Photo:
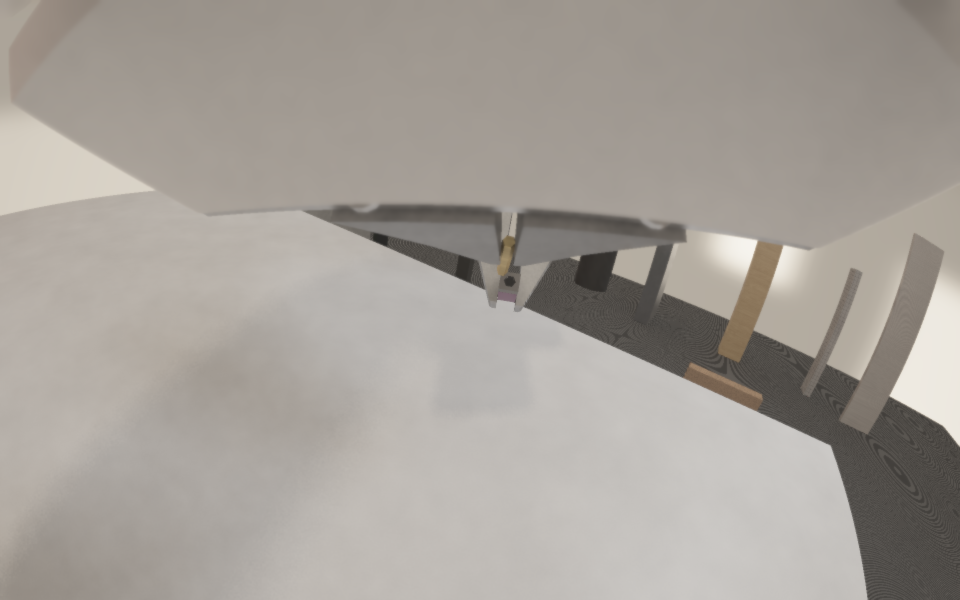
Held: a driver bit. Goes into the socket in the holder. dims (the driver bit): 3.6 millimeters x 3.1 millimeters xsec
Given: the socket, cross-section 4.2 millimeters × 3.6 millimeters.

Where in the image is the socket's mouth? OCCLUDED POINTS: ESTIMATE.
(509, 281)

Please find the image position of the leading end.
(502, 271)

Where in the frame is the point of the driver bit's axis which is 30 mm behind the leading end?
(508, 244)

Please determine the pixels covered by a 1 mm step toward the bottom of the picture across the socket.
2.9

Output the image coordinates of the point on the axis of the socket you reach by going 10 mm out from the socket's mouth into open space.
(511, 274)

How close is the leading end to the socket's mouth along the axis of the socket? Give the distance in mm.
Can't tell exactly from nearly end-on: about 0 to 8 mm. A look from the side would help.

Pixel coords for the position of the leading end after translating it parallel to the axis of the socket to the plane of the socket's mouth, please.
(501, 273)

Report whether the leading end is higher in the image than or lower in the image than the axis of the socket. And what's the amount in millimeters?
Higher, 3 mm

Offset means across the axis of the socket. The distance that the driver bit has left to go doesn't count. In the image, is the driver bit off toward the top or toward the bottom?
Top

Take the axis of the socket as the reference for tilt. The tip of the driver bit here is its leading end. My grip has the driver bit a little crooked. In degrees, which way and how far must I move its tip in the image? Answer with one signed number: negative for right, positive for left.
-2.0°
